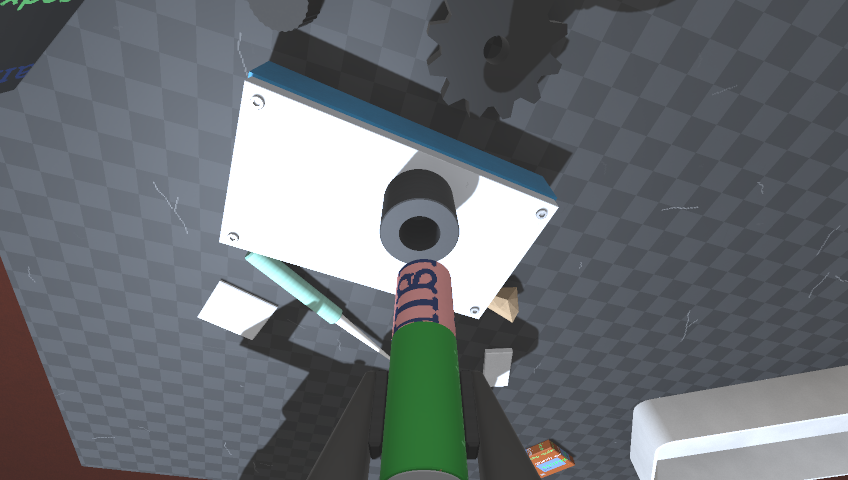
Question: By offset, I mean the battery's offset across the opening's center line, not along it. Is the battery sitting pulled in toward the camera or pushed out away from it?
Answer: Pulled in toward the camera, 10 mm.
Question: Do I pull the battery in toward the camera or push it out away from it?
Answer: Push it out away from the camera, 10 mm.
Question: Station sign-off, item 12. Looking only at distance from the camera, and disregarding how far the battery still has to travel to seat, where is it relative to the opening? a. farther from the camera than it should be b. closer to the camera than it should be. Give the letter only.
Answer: b
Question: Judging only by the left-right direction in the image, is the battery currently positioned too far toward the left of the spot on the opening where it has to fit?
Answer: No
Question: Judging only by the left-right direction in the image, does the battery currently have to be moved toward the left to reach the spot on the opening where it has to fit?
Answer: Yes
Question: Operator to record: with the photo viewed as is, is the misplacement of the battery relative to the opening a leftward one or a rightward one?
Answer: Rightward
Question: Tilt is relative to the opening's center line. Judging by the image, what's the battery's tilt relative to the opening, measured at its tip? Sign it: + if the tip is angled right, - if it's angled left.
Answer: 1.6°
